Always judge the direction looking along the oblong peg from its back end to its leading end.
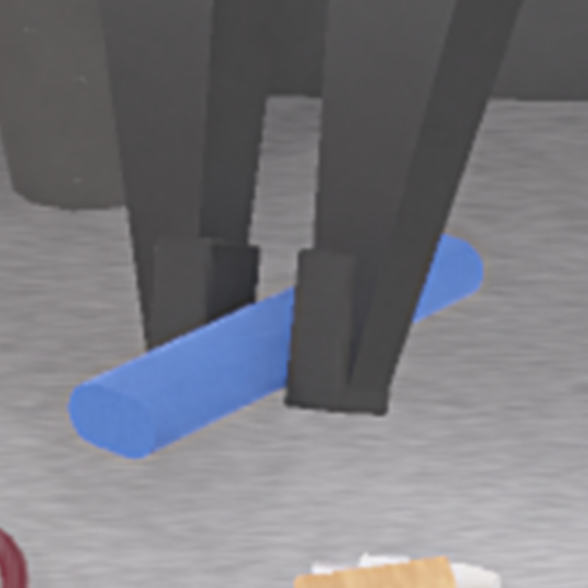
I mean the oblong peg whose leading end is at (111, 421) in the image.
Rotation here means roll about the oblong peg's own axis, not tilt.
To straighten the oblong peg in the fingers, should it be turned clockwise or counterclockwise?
clockwise

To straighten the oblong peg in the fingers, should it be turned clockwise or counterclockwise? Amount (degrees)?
13 degrees clockwise
